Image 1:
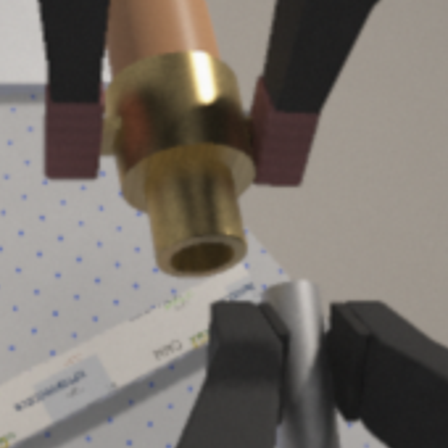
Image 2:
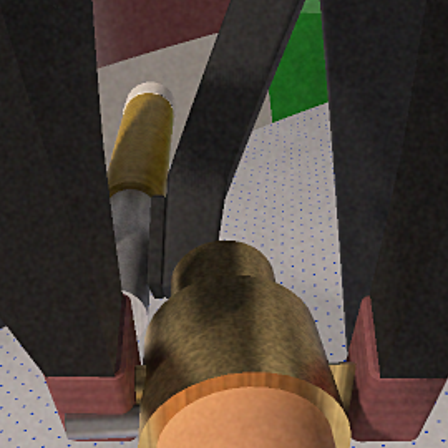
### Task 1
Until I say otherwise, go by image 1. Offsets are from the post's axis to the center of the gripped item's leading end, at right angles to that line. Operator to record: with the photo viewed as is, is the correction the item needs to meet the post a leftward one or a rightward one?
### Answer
Rightward
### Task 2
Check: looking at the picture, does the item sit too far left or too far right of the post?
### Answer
Too far left
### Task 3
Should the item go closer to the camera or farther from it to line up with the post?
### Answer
Farther
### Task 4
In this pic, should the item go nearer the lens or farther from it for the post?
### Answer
Farther
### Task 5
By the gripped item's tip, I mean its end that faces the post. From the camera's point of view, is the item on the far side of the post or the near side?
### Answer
The near side
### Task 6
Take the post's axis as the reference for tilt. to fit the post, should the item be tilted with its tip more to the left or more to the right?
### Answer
left
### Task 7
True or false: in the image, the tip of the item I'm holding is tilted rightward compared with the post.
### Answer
True
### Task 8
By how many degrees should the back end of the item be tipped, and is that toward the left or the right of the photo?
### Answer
4°, toward the right.
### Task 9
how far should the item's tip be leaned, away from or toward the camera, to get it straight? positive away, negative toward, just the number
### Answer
+3°
